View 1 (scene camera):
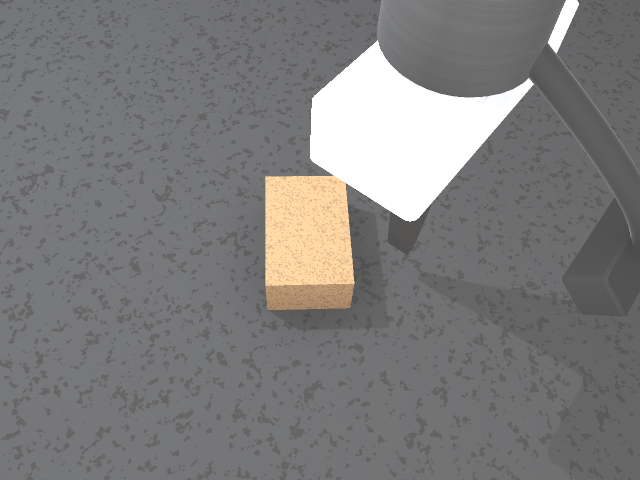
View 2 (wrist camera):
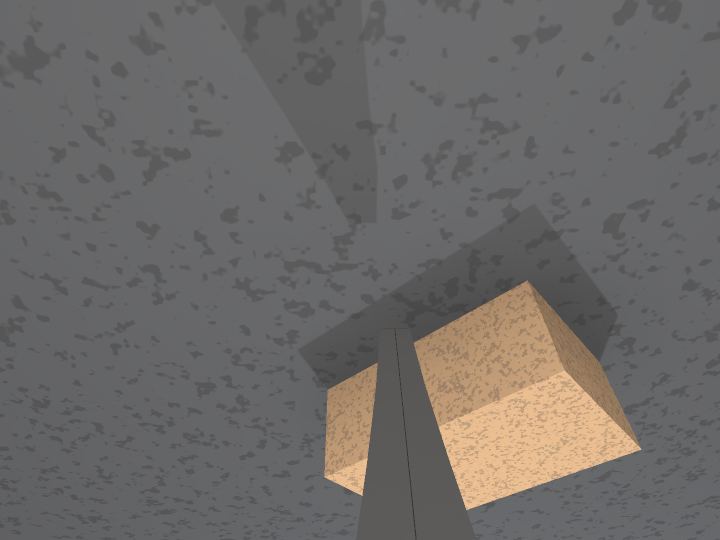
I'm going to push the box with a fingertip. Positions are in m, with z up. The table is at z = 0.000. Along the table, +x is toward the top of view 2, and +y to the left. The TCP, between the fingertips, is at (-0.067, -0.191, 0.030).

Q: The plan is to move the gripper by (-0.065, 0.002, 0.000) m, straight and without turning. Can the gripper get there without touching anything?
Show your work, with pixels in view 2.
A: Path of the gripper's tip: (393, 344) to (378, 464)
Height above the table: 0.030 m to 0.030 m
After 0.034 m, a finger hits the box at (397, 444).
Answer: No.
